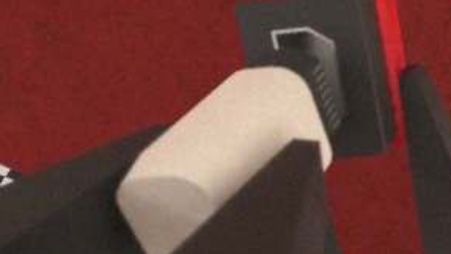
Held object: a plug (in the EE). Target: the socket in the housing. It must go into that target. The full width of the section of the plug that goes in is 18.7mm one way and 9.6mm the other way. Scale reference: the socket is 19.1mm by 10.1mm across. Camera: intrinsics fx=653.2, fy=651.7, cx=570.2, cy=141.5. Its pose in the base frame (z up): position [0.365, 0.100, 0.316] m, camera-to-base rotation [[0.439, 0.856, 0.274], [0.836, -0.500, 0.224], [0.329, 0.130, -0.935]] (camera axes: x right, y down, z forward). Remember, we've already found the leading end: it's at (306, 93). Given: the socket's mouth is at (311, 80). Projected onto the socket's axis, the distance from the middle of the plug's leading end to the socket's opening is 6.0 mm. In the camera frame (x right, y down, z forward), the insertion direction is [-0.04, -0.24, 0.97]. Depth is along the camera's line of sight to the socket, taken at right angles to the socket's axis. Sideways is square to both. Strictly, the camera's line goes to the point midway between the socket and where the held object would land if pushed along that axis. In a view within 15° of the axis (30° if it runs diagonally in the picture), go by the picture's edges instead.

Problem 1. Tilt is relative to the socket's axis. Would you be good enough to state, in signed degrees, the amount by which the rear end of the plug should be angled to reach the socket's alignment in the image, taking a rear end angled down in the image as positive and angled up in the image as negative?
-13°

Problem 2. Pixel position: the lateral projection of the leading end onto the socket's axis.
(300, 85)

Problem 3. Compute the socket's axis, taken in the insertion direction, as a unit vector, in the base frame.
[0.04, 0.30, -0.95]

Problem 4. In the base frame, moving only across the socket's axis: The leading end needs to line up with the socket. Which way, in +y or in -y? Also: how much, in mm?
0.1 mm -y

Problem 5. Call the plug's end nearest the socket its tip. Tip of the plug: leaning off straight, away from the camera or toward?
Toward

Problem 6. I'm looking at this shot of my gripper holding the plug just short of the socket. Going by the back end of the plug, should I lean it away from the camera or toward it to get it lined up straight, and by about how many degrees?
Toward the camera, 12°

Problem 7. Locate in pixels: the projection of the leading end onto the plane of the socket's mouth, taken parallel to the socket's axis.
(317, 88)

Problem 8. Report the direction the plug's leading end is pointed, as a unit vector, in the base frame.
[-0.19, 0.49, -0.85]

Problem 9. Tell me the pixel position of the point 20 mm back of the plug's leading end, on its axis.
(257, 150)

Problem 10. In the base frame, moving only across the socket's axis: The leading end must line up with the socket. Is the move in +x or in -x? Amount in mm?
1.8 mm -x
